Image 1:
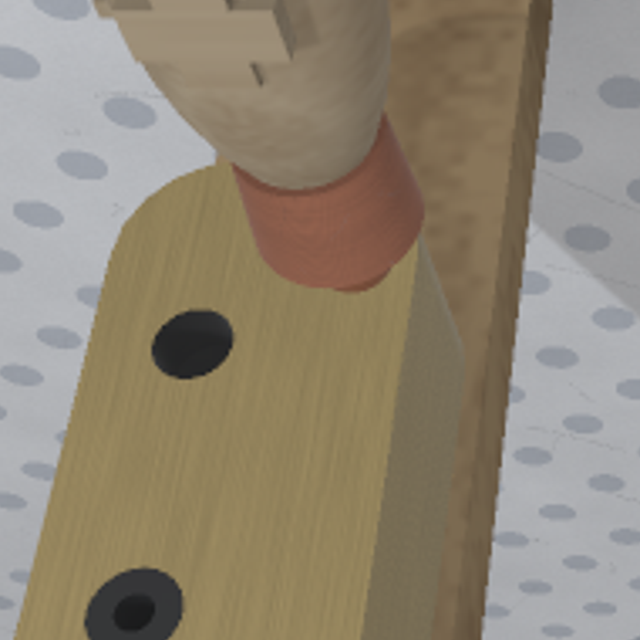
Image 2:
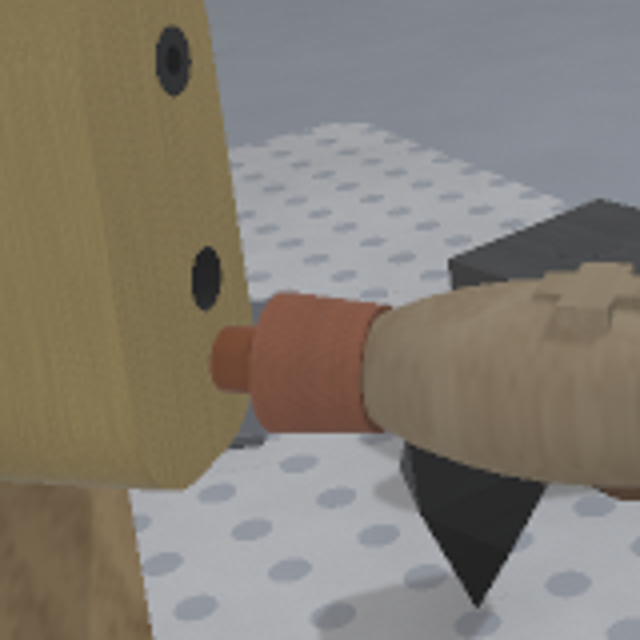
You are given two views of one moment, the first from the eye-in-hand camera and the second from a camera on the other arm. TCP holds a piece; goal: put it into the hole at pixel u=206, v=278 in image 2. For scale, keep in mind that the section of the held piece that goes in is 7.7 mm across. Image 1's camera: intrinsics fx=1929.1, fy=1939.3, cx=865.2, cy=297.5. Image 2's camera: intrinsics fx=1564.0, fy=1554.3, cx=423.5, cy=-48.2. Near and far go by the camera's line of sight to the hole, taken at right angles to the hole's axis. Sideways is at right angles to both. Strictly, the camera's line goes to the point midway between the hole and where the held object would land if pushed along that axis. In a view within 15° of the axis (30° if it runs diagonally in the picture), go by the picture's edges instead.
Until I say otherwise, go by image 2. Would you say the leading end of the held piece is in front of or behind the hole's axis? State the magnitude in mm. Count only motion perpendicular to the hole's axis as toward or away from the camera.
17.2 mm in front

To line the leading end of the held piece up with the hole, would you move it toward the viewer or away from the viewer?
away

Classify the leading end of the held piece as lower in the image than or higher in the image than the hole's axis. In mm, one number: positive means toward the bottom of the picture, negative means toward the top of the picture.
9.6

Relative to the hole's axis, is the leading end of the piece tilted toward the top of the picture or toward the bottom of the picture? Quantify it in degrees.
2° up
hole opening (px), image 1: (192, 343)
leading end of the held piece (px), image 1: (356, 262)
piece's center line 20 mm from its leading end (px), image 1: (307, 134)
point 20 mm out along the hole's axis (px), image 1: (127, 234)
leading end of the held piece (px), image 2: (225, 358)
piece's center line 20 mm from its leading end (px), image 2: (382, 368)
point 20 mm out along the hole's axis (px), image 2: (346, 280)
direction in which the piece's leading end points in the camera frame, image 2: [-0.94, 0.03, 0.35]
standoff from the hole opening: 12.0 mm
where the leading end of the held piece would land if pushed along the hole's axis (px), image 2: (135, 355)
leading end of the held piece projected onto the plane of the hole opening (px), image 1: (383, 326)
